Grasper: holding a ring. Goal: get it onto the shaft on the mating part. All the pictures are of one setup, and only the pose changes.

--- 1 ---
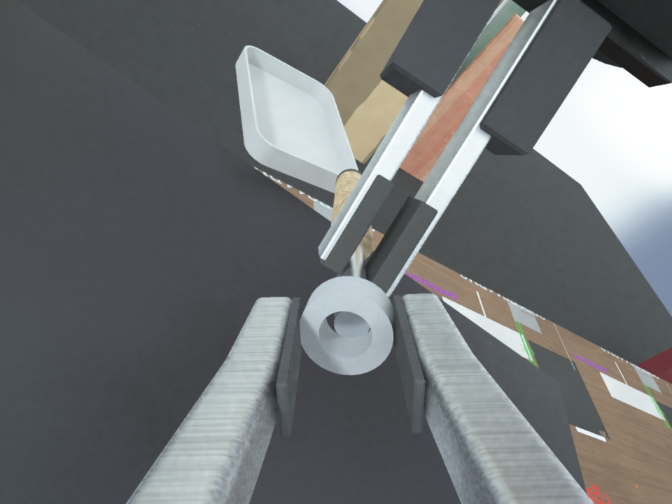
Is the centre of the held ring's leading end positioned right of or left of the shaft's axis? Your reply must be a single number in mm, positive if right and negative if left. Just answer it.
-0.5

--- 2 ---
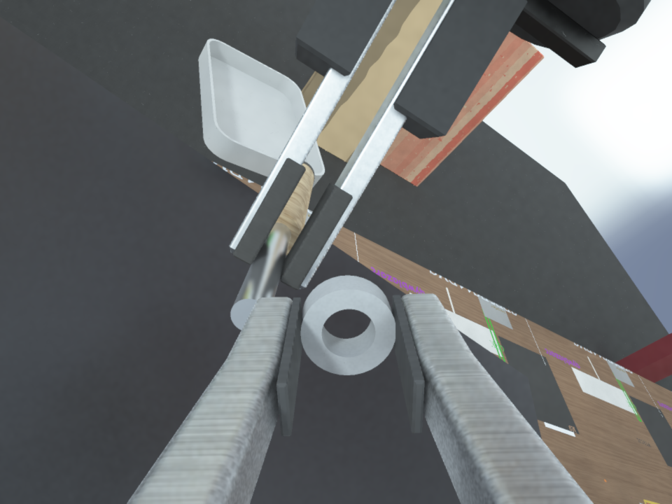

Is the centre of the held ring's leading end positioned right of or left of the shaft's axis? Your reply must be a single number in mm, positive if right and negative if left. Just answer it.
22.9

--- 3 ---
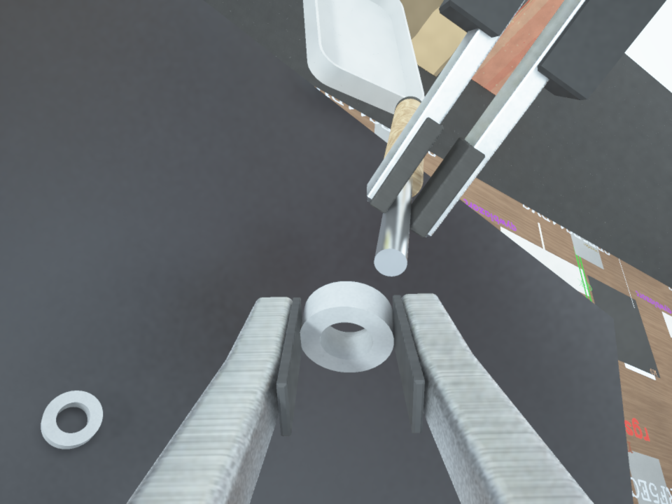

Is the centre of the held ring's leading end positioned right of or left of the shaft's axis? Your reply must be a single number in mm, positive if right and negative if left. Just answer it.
-8.3

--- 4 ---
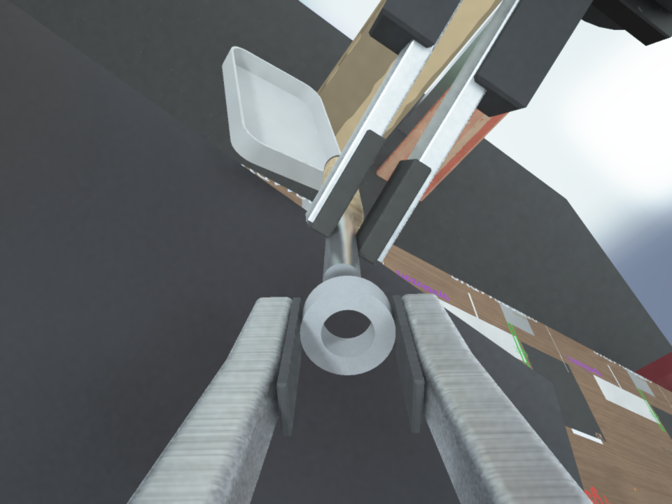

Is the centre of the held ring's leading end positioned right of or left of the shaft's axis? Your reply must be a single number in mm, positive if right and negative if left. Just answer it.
0.9

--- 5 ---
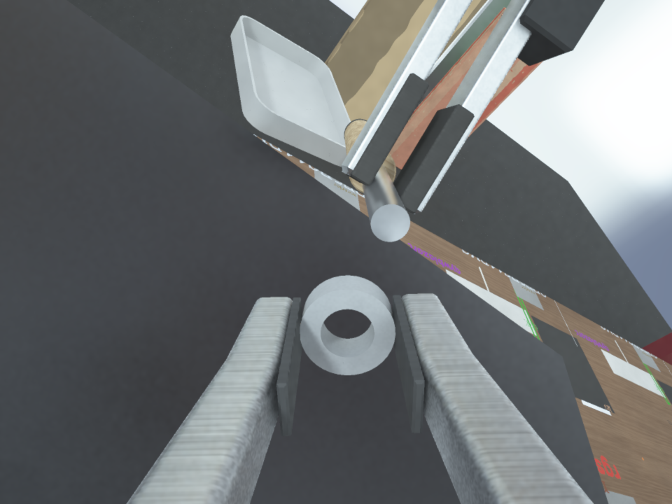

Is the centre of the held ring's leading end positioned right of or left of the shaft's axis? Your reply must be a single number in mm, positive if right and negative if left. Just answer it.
-13.4

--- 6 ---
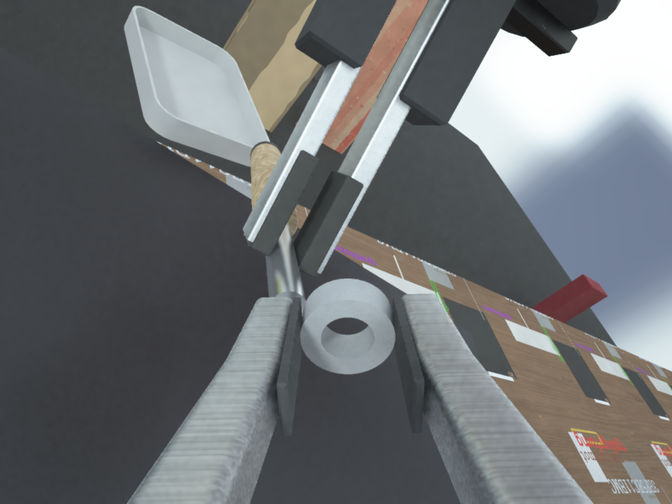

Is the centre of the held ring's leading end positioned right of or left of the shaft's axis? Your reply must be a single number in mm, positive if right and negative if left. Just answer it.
13.5

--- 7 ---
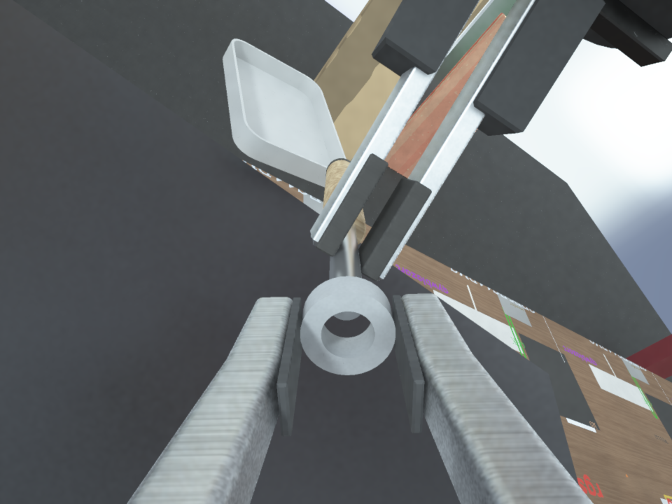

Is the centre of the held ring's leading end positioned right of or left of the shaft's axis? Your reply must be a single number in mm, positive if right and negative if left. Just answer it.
0.0

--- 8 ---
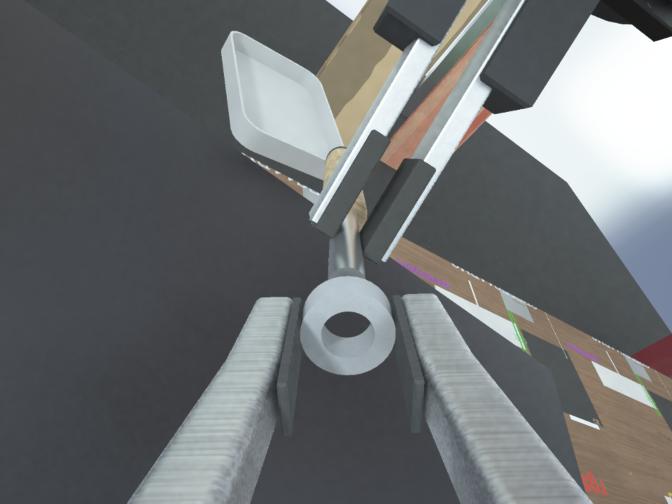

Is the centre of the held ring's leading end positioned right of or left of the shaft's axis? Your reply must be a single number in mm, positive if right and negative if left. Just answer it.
-0.3
